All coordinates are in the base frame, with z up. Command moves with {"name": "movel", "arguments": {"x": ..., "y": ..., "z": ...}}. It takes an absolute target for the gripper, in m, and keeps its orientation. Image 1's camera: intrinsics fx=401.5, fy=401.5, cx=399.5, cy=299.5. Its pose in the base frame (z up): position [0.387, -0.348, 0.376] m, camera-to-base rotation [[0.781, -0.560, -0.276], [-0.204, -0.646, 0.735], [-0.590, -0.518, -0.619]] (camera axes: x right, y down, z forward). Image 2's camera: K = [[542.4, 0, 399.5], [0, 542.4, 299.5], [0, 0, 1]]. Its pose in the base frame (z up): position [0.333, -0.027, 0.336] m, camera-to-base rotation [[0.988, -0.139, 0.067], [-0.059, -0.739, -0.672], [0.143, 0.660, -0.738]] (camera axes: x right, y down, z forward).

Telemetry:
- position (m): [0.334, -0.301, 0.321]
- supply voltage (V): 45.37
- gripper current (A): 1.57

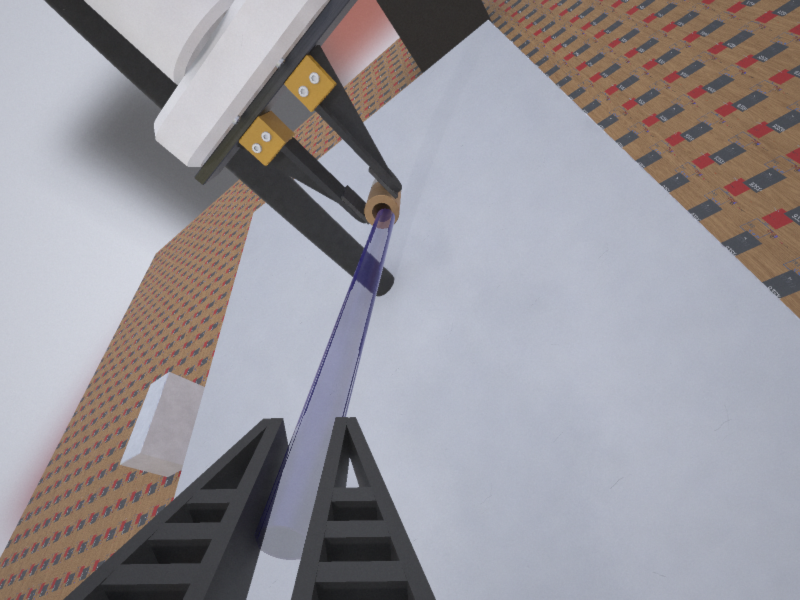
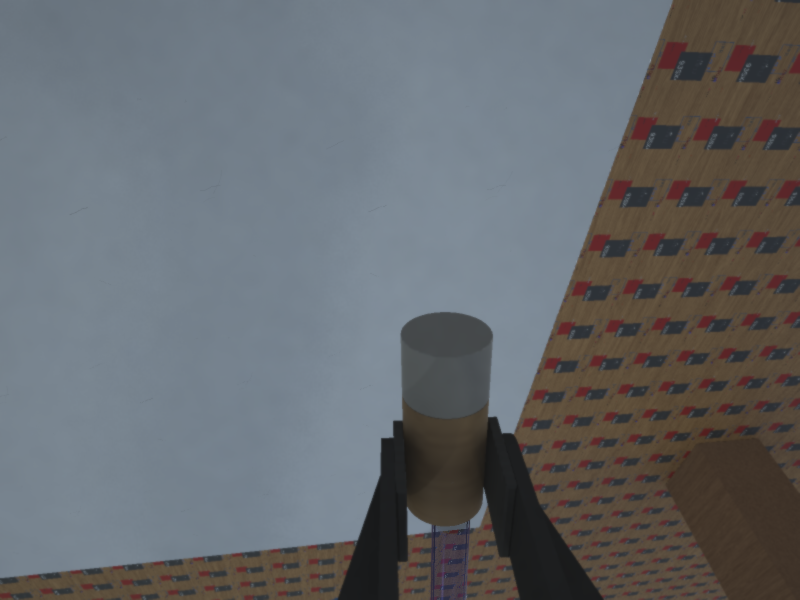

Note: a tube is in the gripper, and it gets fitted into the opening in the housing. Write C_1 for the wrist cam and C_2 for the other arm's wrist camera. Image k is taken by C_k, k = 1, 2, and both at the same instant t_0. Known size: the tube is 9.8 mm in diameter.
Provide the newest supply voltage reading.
45.37 V
